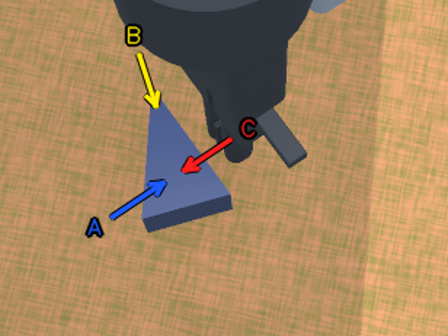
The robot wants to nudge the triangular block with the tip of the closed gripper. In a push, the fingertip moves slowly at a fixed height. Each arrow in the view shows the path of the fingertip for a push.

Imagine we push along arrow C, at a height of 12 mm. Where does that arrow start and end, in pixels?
From [230, 139] to [184, 170]

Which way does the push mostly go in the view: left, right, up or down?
left

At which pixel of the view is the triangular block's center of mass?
[176, 174]

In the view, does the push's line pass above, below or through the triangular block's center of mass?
Through it

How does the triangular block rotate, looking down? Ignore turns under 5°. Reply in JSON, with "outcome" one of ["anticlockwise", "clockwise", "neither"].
{"outcome": "neither"}
